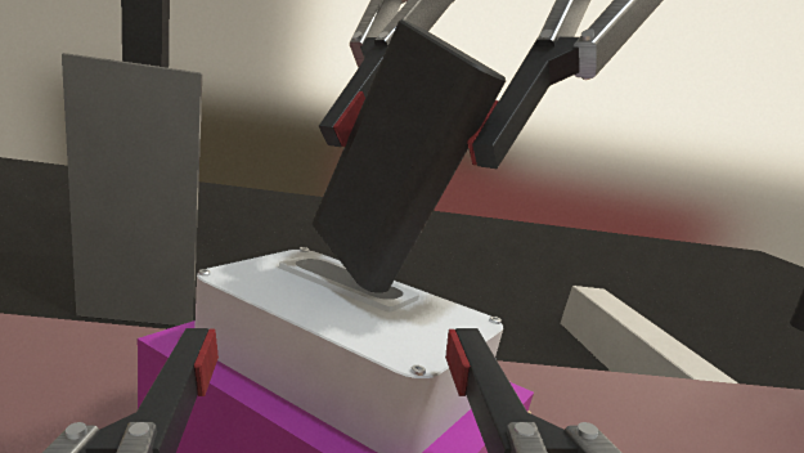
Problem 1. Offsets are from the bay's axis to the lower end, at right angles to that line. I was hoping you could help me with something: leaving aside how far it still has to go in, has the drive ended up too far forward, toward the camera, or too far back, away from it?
forward
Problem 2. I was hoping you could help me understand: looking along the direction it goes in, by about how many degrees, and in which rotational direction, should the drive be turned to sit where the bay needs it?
20° counterclockwise
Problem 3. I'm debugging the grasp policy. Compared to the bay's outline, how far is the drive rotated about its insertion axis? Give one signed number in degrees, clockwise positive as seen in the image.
20°
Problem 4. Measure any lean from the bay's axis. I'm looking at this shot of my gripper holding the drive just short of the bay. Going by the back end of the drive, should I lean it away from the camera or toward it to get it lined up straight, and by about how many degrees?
Away from the camera, 10°
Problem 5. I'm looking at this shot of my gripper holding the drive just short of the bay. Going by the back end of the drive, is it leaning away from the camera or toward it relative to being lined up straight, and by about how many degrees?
Toward the camera, 10°
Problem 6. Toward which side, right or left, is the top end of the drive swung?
right
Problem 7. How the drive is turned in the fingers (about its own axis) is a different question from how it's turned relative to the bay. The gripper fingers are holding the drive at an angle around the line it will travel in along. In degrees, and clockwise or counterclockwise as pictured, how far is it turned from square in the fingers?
18 degrees, clockwise
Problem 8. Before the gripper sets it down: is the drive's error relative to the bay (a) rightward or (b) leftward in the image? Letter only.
b
